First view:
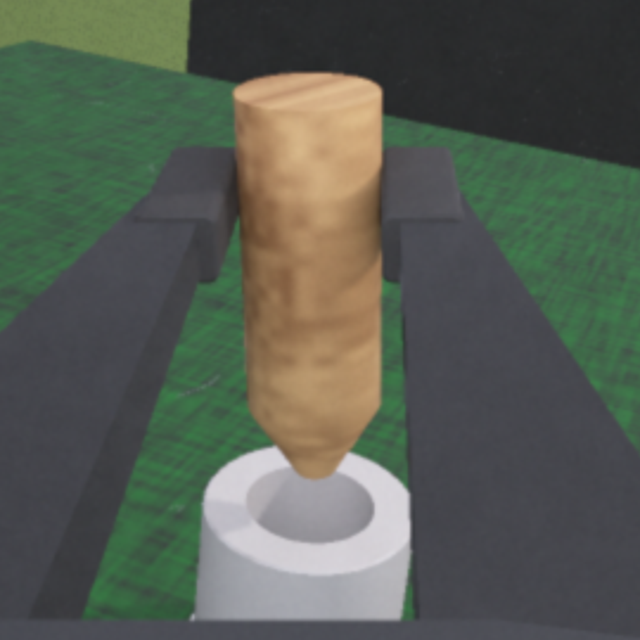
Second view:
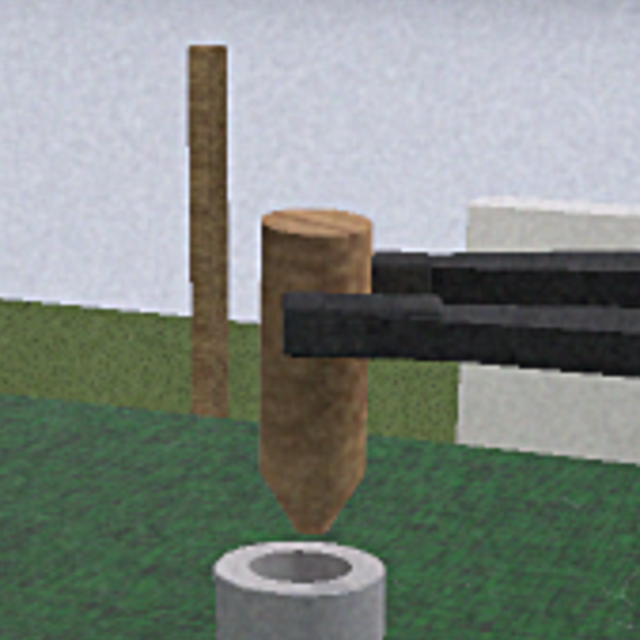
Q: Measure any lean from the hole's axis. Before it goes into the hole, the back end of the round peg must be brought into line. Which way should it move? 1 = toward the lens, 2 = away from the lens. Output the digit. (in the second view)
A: 2
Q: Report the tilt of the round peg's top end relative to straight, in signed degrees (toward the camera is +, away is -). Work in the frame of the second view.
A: +7°
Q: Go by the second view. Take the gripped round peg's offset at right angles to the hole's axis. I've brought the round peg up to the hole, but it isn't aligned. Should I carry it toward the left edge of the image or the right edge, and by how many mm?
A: The left edge, 2 mm
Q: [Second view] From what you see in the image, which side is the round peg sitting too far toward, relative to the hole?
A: The right
